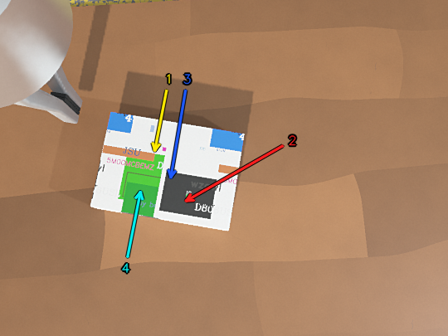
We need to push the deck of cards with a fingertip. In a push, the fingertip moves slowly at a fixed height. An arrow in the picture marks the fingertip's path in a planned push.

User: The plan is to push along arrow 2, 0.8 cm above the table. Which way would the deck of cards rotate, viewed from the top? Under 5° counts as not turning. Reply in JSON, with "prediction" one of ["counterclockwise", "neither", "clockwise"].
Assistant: {"prediction": "clockwise"}
